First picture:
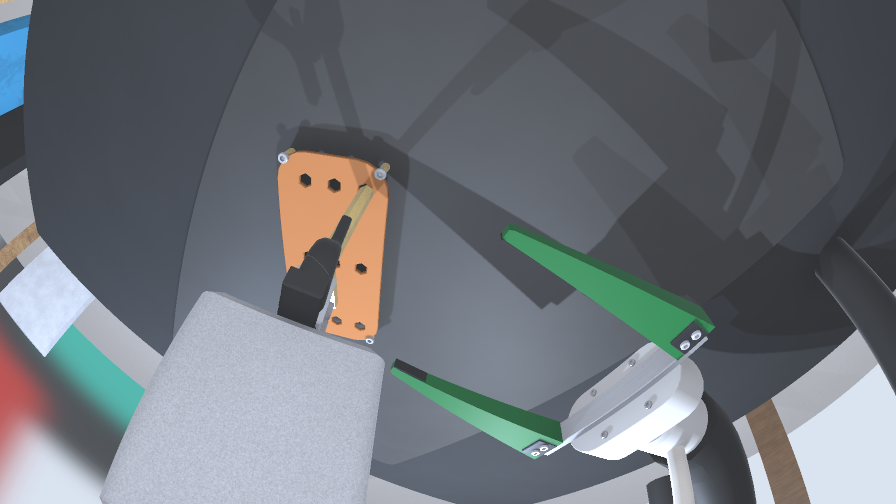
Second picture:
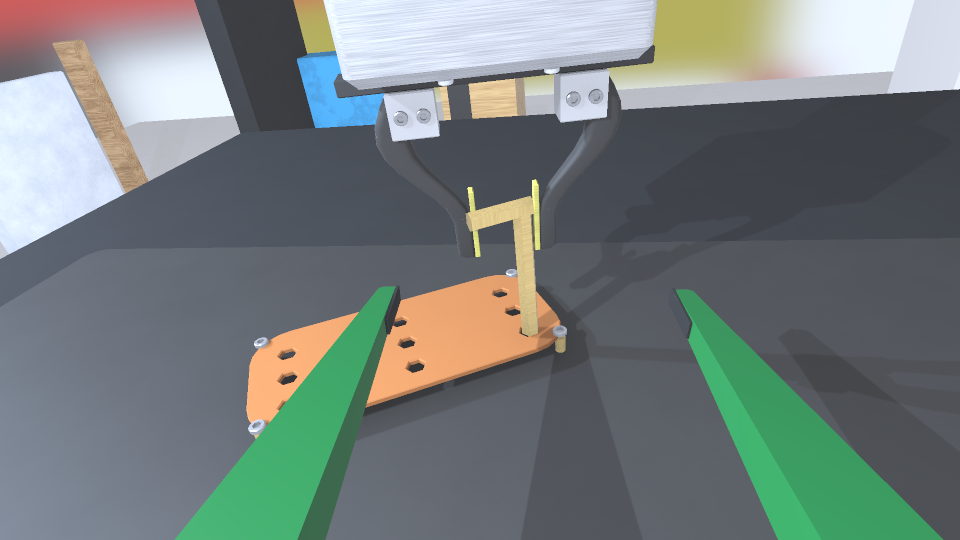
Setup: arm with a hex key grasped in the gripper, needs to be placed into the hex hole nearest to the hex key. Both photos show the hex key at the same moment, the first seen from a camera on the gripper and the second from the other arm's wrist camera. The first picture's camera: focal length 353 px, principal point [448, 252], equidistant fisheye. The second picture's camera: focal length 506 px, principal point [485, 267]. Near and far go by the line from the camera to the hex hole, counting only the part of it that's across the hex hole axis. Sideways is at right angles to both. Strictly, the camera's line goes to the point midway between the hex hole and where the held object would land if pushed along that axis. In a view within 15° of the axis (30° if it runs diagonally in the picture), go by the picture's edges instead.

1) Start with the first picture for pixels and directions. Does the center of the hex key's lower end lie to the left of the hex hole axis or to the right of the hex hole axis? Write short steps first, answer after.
Tip at [367, 191], hex hole at [364, 191]
Gap along the axis ≈ 0.3 mm
Pushed straight in, it lands at [367, 191]
Its miss has a component of 2.1 px to the right
Scale that way ≈ 1.73 px/mm
Offset = 2.1 / 1.73 = 1.2 mm
Answer: Right

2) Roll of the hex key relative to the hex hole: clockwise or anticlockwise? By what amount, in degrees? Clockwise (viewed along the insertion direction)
Anticlockwise, 1°

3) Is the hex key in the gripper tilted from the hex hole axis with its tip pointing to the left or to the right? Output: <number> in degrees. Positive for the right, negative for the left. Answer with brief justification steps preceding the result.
Tip at [367, 191]
20 mm back along its center line: [356, 208]
If it were straight, that would be at [355, 207]
The difference has a component of 1.6 px to the right
At about 1.9 px/mm, that's 1.6 / 1.9 = 0.8 mm
Its rear end leans asin(0.8 / 20) = 2° that way, so its tip points to the left
Answer: -2

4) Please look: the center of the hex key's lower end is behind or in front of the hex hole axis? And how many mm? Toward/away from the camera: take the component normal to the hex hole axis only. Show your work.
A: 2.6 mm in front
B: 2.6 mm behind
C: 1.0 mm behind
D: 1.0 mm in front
The first picture: tip at [367, 191], hex hole at [364, 191]
The second picture: tip at [530, 331], hex hole at [528, 330]
Let g be the gap along the axis, d the offset away from the first picture's camera, and s the offset to the right in the first picture
s ≈ 1.2 mm
In the first picture it looks -0.7 mm out along the axis: 0.52 g + 0.86 d = -0.7
In the second picture it looks -0.6 mm out along the axis: 0.79 g + 0.07 d - 0.61 s = -0.6
Solving: g = 0.3 mm, d = -1.0 mm
Answer: D
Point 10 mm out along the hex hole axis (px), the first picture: [358, 198]
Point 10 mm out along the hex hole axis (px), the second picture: [527, 313]
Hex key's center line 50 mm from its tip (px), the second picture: [524, 243]
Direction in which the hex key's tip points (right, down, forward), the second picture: [0.10, 0.83, 0.54]
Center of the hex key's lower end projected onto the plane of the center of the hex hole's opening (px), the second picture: [530, 331]

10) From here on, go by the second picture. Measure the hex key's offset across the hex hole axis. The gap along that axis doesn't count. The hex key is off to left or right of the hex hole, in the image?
Right
